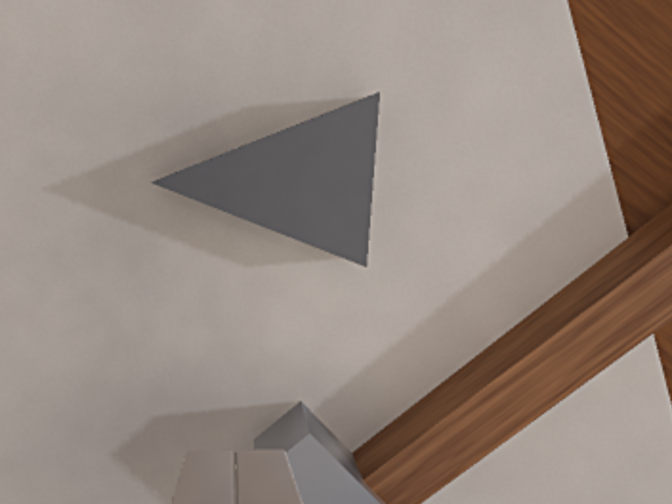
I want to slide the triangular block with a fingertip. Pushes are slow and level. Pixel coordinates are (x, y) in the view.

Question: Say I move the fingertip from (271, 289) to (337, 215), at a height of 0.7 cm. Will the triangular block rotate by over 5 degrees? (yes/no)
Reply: yes
